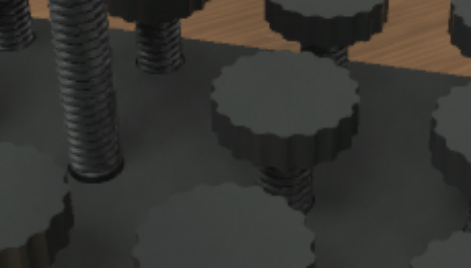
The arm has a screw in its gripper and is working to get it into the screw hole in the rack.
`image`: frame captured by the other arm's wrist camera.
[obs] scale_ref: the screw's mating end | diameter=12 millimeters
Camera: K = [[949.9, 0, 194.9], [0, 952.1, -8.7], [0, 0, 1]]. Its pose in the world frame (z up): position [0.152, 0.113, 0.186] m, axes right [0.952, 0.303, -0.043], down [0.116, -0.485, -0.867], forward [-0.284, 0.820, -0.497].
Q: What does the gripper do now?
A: It's lined up and straight, so guide it straight in.
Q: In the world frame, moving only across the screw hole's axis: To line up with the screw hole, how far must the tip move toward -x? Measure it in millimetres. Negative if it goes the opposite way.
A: 0.1
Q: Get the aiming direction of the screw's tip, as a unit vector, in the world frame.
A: [0.00, 0.00, -1.00]
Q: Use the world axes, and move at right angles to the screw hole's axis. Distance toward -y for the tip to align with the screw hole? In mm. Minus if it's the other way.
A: -0.1
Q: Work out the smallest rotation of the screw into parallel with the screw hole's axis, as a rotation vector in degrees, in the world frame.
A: [0, 0, 0]
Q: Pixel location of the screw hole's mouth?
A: (96, 164)
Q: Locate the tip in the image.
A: (96, 161)
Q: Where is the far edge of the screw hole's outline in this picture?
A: (94, 146)
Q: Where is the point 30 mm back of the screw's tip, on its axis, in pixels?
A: (82, 46)
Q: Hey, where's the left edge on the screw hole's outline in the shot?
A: (68, 168)
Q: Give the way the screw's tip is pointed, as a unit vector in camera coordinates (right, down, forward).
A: [0.04, 0.87, 0.50]
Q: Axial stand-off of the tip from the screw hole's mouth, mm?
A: 1.1 mm
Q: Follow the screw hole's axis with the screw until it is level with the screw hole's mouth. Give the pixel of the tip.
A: (96, 165)
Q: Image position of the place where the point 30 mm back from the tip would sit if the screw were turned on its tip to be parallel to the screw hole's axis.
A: (82, 46)
